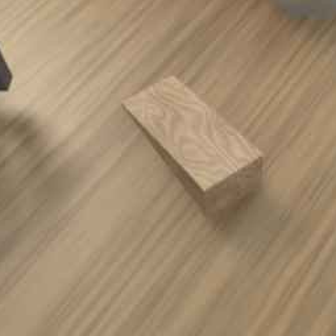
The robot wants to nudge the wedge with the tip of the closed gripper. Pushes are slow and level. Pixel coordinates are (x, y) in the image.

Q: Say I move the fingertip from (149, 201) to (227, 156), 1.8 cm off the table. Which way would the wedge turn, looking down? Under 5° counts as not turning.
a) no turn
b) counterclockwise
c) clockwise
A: b
